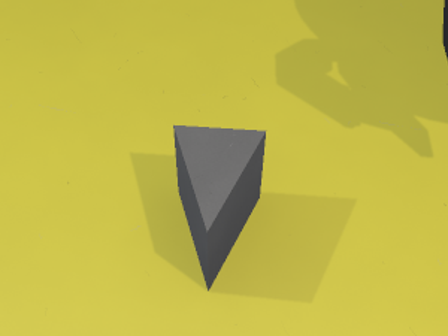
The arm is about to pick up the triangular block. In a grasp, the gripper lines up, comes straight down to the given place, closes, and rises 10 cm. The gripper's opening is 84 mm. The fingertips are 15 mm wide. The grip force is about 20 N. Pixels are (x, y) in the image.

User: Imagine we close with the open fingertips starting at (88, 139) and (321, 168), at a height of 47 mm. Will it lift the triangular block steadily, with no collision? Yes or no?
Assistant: No
